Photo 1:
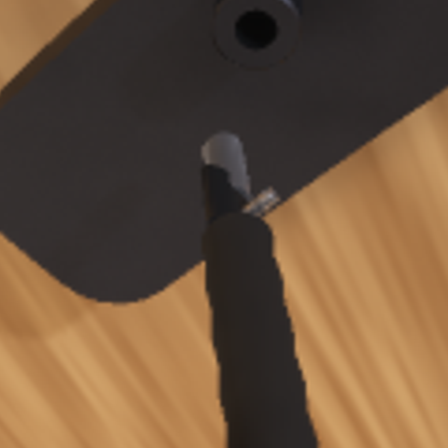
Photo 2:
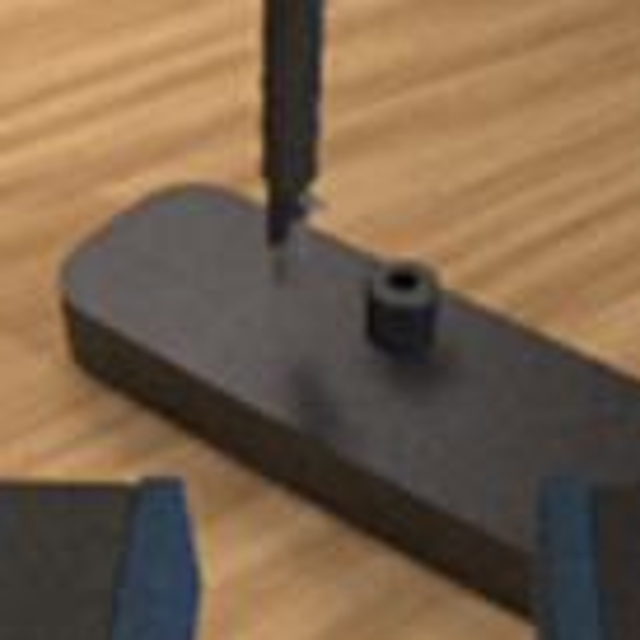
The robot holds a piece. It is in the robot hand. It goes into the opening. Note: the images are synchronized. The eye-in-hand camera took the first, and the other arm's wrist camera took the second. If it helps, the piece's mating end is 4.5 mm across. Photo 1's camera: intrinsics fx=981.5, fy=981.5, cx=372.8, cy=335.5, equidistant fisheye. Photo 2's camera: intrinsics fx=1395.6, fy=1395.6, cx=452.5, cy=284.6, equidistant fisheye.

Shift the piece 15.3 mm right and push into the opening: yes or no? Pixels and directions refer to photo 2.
No. Tilt the piece's tail end 8° to the far side, pivoting on its leading end. Then make that move, and push it straight in.
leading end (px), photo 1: (222, 148)
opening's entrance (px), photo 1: (256, 30)
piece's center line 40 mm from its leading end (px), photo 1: (261, 385)
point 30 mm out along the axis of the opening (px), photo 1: (240, 170)
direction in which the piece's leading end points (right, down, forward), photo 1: [-0.20, -0.65, 0.74]
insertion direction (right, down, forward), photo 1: [-0.06, -0.65, 0.76]
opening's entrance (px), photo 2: (402, 280)
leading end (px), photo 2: (287, 274)
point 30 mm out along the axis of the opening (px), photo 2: (412, 89)
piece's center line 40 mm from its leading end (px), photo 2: (292, 37)
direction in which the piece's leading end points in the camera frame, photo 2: [-0.10, 0.66, 0.74]
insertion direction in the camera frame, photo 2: [-0.06, 0.76, 0.65]
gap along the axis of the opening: 0.5 mm
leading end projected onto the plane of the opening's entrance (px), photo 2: (287, 277)
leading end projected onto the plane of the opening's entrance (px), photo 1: (223, 147)
